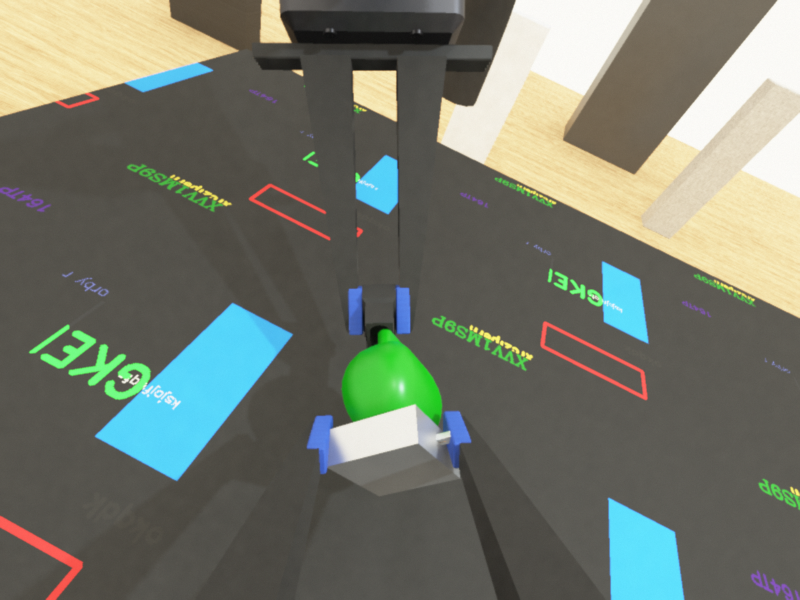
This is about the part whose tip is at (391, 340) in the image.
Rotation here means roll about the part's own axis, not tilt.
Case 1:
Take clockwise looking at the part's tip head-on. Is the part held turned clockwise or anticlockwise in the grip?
Clockwise
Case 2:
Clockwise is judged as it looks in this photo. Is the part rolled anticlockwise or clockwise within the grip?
Anticlockwise
